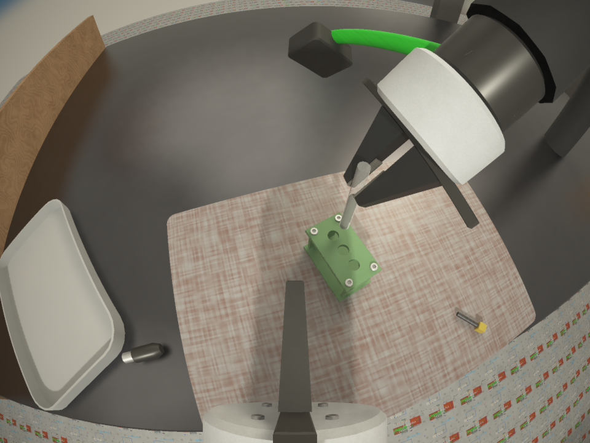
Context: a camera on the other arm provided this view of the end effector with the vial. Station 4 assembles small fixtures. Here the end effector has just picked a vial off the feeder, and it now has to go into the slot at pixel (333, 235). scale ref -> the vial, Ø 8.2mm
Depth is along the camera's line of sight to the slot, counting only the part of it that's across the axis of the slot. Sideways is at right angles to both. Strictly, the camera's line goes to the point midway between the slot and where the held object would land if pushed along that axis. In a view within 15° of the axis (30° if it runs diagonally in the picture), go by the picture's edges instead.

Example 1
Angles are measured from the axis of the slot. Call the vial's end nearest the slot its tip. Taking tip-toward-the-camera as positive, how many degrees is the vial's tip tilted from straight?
-2 degrees
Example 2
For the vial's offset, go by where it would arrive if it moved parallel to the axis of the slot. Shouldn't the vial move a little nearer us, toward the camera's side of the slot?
Yes
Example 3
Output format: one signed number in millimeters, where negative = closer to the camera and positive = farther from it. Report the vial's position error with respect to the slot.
6.1
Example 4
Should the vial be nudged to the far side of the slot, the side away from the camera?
No
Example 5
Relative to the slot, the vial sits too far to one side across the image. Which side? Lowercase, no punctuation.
right
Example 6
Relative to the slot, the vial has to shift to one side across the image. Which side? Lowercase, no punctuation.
left
